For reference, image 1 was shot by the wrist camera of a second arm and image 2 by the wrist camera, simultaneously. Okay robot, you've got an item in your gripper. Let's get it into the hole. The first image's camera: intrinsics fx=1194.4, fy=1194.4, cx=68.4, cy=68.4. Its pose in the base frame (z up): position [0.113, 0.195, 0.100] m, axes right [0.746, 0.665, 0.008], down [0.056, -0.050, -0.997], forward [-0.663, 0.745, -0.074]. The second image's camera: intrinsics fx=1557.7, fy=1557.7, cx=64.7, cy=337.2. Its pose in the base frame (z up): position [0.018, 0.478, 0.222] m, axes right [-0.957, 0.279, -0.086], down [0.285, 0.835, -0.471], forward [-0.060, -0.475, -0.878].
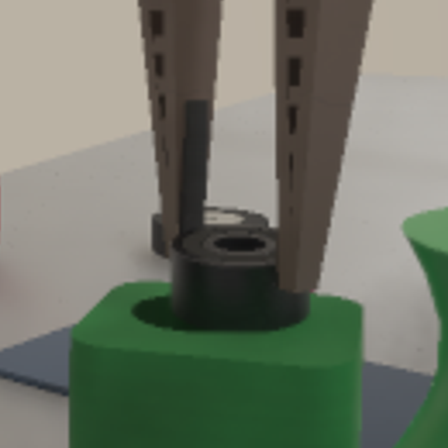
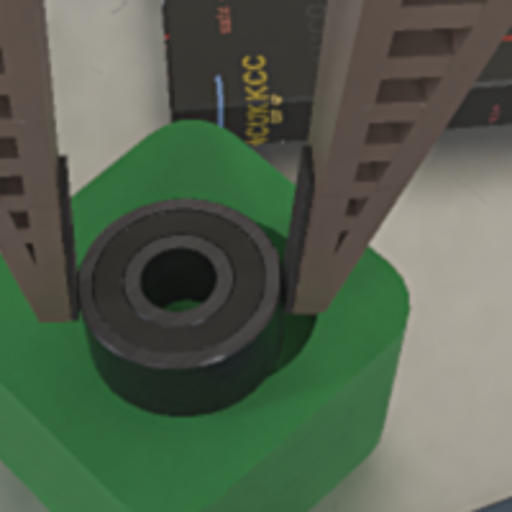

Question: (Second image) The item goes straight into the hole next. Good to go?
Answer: Not yet. Tilt the item's top 3° right and 4° towards the camera, pivoting on its bottom. Move the item 5 mm right and 6 mm away from the camera. Then slide it straight in.
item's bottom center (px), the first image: (240, 307)
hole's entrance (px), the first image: (201, 312)
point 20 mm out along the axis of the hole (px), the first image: (203, 208)
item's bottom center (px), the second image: (185, 332)
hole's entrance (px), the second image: (218, 299)
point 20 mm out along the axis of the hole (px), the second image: (219, 220)
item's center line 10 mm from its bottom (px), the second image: (179, 290)
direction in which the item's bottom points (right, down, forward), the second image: [0.14, 0.53, 0.84]
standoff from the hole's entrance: 1 mm
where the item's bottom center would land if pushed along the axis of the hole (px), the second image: (185, 336)
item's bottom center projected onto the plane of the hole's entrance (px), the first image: (239, 314)
